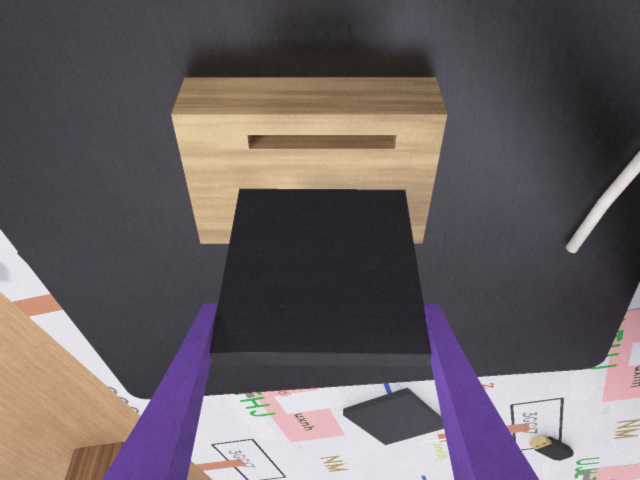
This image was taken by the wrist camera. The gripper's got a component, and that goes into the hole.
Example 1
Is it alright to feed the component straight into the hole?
Yes. It's lined up and straight, so slide it straight in.
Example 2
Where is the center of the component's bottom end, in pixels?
(322, 195)
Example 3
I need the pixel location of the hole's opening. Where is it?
(322, 142)
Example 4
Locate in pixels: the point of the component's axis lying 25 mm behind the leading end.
(321, 252)
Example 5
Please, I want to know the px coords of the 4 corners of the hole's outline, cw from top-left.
(247, 135), (396, 135), (395, 148), (248, 148)
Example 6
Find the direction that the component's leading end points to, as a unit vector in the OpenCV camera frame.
[0.01, -0.71, 0.71]
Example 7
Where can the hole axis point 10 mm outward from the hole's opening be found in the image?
(322, 159)
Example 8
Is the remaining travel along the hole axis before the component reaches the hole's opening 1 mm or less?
No
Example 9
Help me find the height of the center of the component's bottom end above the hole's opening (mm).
28.8
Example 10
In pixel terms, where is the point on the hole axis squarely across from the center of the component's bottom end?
(322, 194)
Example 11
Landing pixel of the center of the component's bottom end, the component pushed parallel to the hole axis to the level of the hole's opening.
(322, 142)
